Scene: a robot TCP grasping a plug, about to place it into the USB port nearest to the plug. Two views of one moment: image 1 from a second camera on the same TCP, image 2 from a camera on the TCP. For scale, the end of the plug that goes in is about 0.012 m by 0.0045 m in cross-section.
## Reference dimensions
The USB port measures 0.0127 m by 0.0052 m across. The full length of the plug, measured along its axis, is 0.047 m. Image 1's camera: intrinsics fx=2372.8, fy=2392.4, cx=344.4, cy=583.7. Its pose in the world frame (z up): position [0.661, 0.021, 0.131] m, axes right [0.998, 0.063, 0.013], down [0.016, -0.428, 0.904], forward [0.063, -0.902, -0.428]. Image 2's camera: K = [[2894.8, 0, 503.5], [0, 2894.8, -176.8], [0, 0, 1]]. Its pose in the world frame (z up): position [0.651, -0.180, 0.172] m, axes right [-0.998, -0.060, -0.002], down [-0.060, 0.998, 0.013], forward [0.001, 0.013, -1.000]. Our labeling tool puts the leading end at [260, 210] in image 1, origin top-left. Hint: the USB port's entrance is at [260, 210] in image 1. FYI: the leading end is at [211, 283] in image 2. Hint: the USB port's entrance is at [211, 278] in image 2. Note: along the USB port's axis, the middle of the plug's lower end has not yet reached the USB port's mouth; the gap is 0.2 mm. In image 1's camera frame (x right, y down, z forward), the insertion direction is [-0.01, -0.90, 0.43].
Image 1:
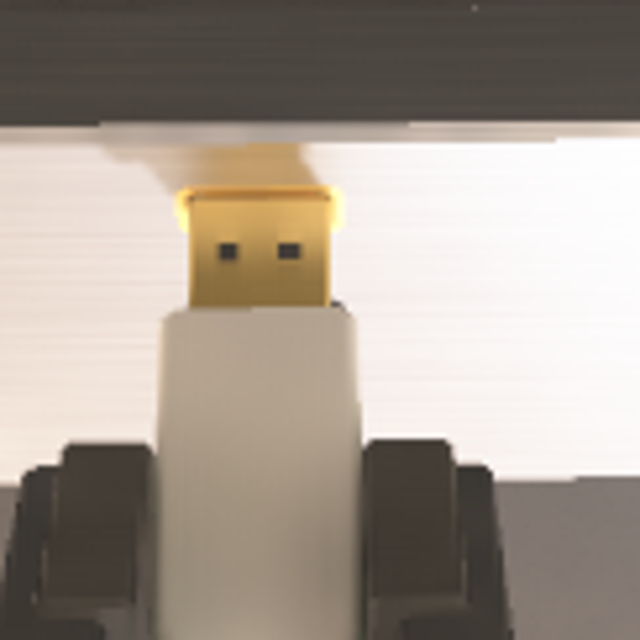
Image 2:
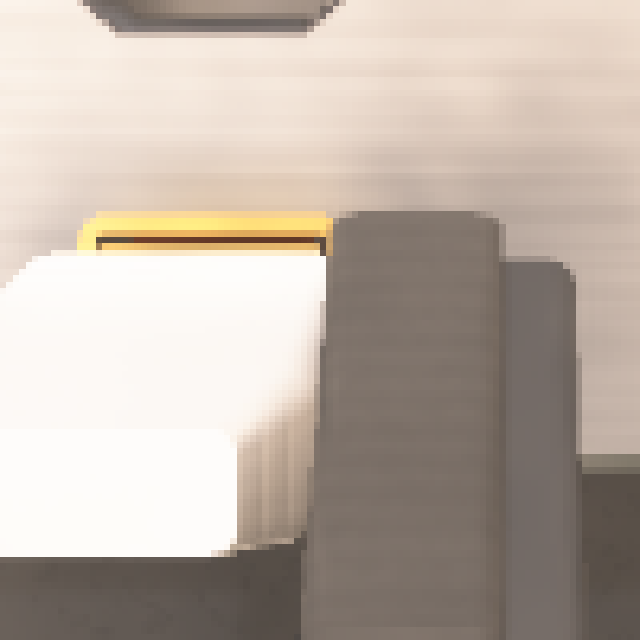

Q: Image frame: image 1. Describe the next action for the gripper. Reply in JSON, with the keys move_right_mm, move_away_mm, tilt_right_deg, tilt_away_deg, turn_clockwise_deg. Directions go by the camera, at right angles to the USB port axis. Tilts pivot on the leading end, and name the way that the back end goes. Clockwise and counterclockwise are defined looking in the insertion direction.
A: {"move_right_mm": 0.0, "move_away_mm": 0.2, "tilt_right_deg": 0, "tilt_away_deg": 0, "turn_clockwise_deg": 0}
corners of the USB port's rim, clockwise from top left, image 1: [186, 193], [333, 192], [333, 226], [189, 227]
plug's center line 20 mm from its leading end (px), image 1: [259, 412]
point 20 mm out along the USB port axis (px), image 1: [259, 412]
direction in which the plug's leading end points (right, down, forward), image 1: [-0.01, -0.90, 0.43]
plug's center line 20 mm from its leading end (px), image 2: [168, 355]
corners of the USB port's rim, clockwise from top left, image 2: [95, 231], [326, 231], [326, 326], [96, 325]
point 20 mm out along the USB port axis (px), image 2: [168, 349]
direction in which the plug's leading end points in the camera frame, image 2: [0.00, -0.01, 1.00]
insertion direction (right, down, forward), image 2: [0.00, -0.01, 1.00]
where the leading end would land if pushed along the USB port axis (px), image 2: [211, 283]
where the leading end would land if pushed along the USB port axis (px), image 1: [260, 208]
